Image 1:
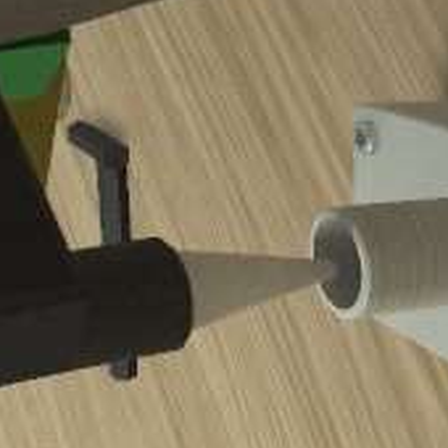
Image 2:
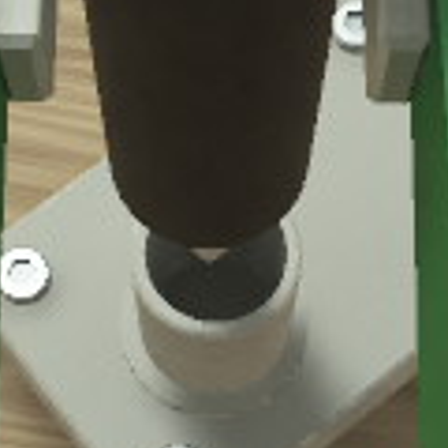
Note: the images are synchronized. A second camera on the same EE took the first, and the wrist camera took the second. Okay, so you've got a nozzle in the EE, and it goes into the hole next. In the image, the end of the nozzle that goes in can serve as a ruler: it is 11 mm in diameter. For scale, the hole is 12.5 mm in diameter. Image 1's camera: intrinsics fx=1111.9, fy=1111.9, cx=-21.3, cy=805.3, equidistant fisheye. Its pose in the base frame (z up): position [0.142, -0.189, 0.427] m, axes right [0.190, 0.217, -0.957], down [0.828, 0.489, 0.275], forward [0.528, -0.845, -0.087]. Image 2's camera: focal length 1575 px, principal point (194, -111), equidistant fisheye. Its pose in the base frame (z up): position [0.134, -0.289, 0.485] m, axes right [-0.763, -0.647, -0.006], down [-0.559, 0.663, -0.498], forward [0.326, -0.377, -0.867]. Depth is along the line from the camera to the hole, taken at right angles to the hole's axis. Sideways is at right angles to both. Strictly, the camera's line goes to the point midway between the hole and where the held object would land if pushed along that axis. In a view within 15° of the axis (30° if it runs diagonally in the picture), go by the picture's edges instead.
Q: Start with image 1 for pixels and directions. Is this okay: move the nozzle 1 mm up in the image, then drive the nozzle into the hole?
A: Yes. It's already straight, so go ahead.
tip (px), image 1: (333, 268)
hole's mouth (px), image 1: (336, 263)
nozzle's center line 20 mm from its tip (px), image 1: (194, 288)
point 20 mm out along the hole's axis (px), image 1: (197, 283)
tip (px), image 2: (208, 249)
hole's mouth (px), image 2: (215, 253)
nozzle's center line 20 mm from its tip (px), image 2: (209, 171)
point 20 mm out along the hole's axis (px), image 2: (217, 176)
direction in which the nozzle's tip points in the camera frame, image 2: [0.01, 0.50, 0.87]
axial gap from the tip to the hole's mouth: 1 mm
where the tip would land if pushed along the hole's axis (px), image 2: (208, 251)
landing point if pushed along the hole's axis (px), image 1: (338, 268)
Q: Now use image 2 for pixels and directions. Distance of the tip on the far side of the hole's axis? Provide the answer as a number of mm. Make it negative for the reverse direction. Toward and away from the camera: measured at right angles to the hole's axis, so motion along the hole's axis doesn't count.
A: 0
